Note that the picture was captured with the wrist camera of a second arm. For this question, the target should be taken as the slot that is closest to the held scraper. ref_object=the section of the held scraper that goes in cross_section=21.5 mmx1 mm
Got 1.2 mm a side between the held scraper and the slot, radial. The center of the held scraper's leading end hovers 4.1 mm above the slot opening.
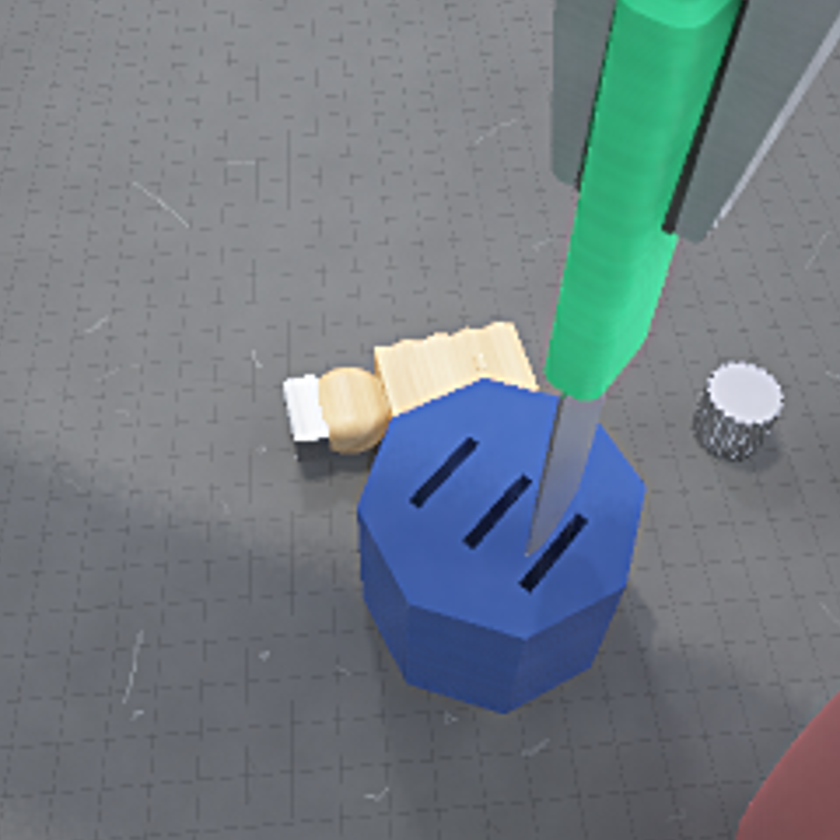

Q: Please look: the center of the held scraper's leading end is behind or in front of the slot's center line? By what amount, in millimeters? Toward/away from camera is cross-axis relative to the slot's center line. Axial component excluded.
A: behind, 1.0 mm

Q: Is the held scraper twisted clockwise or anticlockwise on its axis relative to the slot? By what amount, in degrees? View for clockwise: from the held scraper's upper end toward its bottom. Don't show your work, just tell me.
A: anticlockwise, 2°

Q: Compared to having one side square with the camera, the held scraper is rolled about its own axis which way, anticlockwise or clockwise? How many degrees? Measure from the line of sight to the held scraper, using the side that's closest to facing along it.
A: clockwise, 20°

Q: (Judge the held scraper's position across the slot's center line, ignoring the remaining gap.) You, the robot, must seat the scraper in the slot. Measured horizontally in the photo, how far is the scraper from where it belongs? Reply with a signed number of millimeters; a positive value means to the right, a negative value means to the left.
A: -2.5 mm

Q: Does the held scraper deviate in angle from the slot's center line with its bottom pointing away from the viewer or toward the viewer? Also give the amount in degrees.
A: 0°

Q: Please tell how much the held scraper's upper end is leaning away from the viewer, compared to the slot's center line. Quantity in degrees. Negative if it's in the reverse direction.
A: 0
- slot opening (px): x=554, y=551
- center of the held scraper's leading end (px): x=547, y=537
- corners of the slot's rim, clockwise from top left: x=577, y=512, x=589, y=520, x=530, y=593, x=518, y=584
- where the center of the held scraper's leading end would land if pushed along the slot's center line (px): x=545, y=544
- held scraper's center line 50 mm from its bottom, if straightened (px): x=577, y=421
